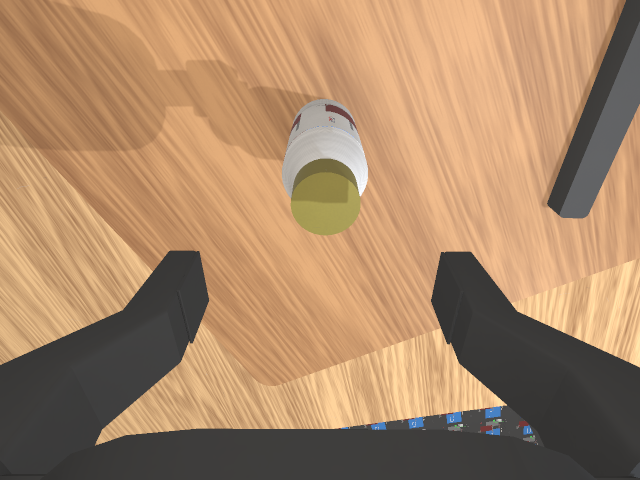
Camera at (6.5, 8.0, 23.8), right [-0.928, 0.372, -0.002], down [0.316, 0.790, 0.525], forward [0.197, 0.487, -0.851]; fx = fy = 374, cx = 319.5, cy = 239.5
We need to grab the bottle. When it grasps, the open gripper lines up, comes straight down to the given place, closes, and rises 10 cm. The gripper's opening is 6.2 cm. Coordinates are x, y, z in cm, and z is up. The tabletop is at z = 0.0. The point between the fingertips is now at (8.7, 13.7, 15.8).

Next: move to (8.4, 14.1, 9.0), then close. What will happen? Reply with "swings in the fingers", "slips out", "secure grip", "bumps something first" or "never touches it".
secure grip

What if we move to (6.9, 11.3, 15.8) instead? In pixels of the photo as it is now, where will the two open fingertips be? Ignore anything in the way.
(221, 176) and (493, 177)

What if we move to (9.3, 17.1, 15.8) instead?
(245, 361) and (441, 362)

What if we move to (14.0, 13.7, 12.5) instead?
(107, 263) and (273, 263)

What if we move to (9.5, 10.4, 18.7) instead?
(14, 251) and (392, 252)

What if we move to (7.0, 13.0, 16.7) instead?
(245, 255) and (513, 256)

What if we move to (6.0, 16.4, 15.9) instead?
(335, 321) and (552, 322)

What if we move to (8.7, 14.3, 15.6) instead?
(219, 288) and (438, 289)

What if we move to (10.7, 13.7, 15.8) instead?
(143, 297) and (365, 298)
